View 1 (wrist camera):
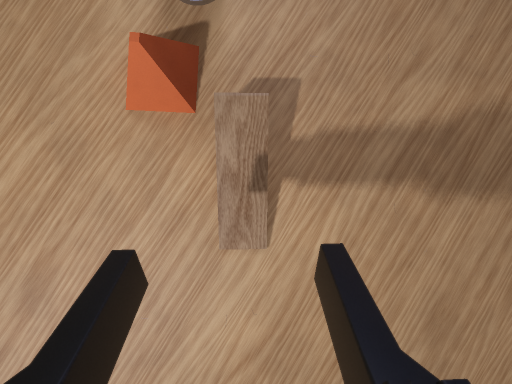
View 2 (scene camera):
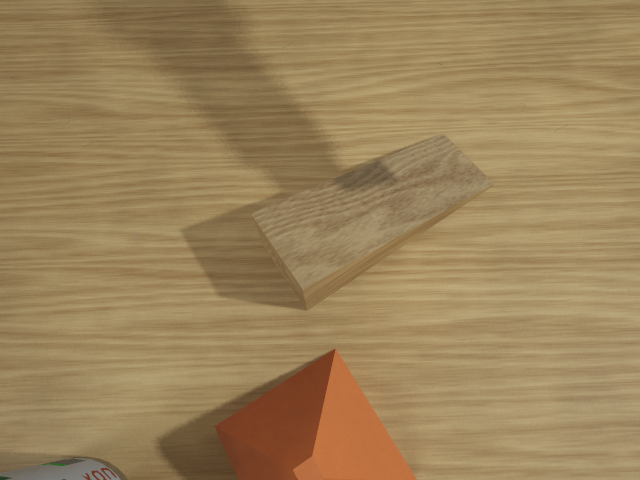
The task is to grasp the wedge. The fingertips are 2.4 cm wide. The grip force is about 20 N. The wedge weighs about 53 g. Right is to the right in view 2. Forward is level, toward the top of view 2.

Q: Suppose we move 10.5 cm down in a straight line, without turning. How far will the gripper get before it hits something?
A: About 8.4 cm
